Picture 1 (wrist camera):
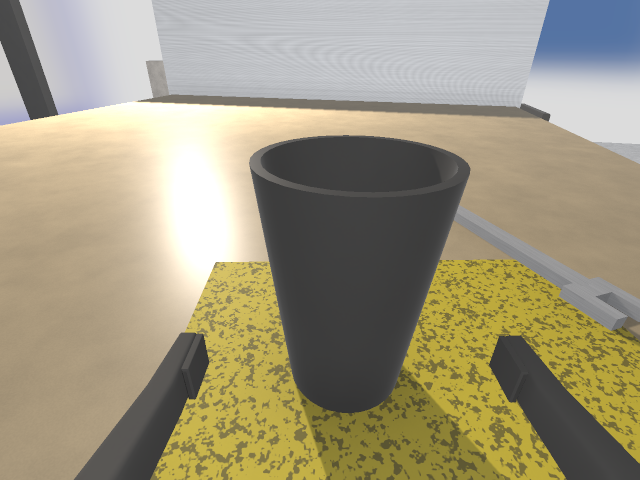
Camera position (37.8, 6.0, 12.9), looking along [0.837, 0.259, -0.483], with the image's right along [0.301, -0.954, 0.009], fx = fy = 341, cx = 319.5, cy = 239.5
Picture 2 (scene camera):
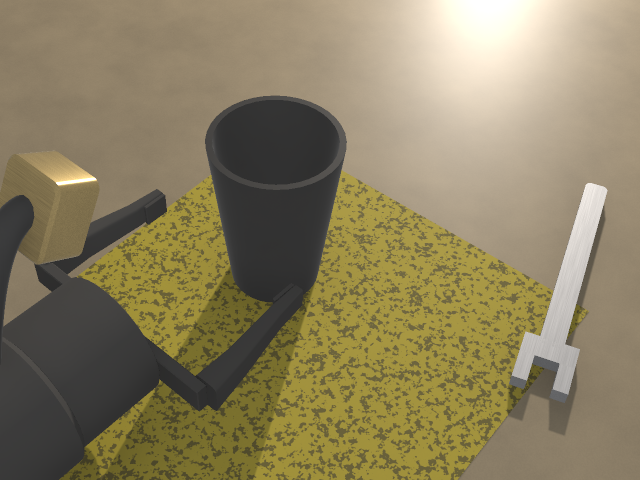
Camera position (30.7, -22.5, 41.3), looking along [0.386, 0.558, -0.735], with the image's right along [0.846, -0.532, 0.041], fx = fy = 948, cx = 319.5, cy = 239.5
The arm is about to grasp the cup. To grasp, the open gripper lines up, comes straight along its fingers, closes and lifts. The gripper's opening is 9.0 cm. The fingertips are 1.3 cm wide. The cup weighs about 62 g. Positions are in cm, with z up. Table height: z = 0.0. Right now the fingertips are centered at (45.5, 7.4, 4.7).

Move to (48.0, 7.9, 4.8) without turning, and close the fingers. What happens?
It's held firmly, and lifts cleanly.

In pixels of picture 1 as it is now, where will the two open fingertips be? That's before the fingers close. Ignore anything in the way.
(232, 296) and (470, 298)
